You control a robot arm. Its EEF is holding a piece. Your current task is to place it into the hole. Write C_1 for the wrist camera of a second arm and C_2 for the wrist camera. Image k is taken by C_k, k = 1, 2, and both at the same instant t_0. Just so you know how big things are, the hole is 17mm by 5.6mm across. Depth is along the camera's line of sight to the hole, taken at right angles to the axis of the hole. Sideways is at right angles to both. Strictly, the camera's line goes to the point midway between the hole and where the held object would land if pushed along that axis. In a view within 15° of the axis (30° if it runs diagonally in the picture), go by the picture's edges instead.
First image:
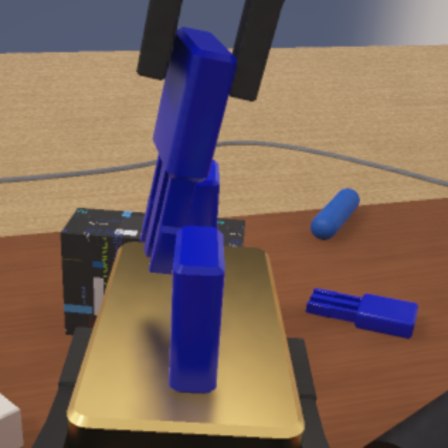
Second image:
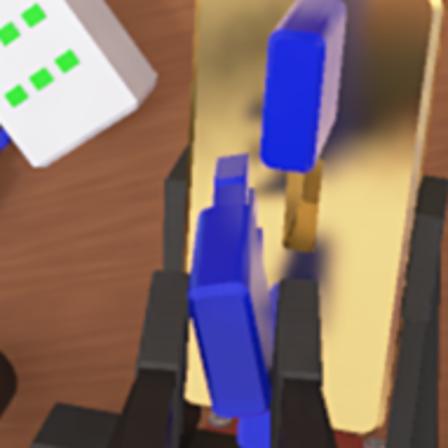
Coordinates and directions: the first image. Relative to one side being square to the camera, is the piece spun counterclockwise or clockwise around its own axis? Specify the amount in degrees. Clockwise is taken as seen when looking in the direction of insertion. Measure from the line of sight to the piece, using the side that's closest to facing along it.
counterclockwise, 15°

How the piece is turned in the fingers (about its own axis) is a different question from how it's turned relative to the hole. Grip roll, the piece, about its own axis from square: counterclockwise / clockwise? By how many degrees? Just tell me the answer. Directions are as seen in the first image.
counterclockwise, 13°

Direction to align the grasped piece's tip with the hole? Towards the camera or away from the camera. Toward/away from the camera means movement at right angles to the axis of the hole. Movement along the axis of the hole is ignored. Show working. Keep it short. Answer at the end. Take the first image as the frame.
The first image: tip at (156, 256), hole at (195, 306)
The second image: tip at (240, 197), hole at (302, 204)
Let g be the gap along the axis, d the offset away from the first image's camera, and s the offset to the right in the first image
s ≈ -8.5 mm
In the first image it looks 10.0 mm out along the axis: 0.9 g + 0.43 d + 0.01 s = 10.0
In the second image it looks 2.7 mm out along the axis: 0.41 g - 0.87 d - 0.27 s = 2.7
Solving: g = 9.3 mm, d = 3.9 mm
=> towards

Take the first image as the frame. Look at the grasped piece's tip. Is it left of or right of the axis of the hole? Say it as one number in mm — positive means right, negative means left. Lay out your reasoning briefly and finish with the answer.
Tip at (156, 256), hole at (195, 306)
Gap along the axis ≈ 9.3 mm
Pushed straight in, it lands at (155, 296)
Its miss has a component of 40.4 px left
Scale that way ≈ 4.75 px/mm
Offset = 40.4 / 4.75 = 8.5 mm
=> -8.5

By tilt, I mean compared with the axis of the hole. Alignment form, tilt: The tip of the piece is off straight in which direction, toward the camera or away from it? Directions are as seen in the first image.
The tip is off straight by 5° away from the camera.

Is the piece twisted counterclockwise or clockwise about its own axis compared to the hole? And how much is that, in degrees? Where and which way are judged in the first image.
counterclockwise, 13°

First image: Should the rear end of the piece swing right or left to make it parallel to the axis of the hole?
left

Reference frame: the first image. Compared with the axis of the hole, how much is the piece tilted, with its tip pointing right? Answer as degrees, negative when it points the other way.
-10

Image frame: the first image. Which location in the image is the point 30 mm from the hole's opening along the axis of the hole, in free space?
(202, 163)

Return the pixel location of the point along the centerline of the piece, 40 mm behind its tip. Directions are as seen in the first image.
(201, 60)

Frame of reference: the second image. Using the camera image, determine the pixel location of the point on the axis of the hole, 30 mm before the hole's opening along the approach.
(267, 284)

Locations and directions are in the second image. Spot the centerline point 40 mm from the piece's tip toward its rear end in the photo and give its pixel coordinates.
(231, 341)

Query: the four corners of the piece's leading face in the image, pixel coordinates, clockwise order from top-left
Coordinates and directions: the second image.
(216, 157), (248, 152), (264, 235), (233, 239)

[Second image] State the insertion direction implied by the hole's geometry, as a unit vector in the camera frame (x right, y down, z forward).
[0.24, -0.41, 0.88]

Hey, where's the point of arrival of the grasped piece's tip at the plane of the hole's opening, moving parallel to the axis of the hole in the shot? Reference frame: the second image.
(252, 175)

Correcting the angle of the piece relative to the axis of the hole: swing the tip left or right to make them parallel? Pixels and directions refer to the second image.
right

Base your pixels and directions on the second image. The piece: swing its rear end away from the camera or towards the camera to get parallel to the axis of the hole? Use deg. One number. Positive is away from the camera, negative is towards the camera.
-1
